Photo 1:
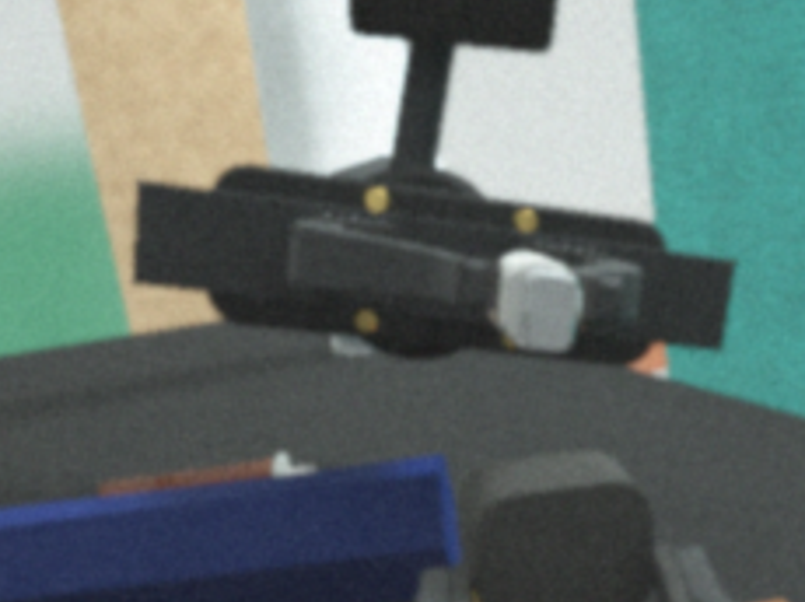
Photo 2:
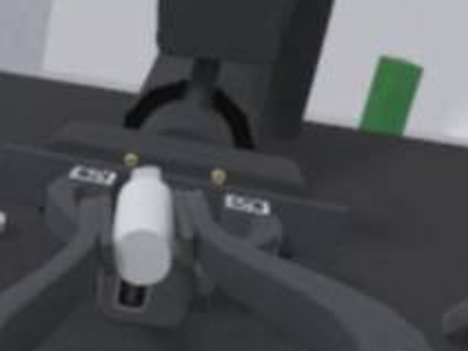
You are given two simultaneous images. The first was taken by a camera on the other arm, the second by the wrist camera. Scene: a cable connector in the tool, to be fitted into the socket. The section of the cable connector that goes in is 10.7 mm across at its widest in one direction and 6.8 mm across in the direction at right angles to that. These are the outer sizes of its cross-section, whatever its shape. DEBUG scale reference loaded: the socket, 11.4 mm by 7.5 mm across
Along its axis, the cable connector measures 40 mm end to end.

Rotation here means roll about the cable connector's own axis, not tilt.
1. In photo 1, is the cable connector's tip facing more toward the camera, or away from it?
toward

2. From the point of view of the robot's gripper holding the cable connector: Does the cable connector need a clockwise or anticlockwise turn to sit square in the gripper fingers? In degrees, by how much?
clockwise, 0.2 deg
